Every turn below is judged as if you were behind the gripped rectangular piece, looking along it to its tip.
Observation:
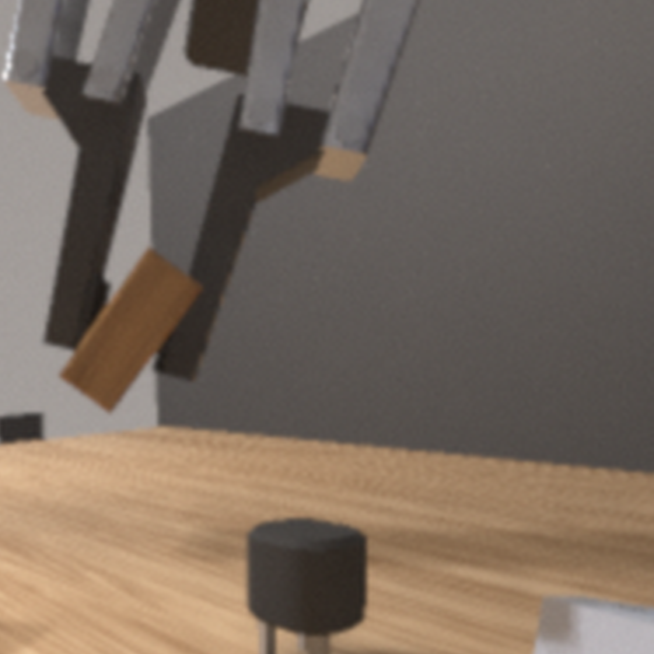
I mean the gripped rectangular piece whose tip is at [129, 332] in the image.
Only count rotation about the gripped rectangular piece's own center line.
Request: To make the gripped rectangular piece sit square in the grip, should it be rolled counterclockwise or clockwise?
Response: clockwise
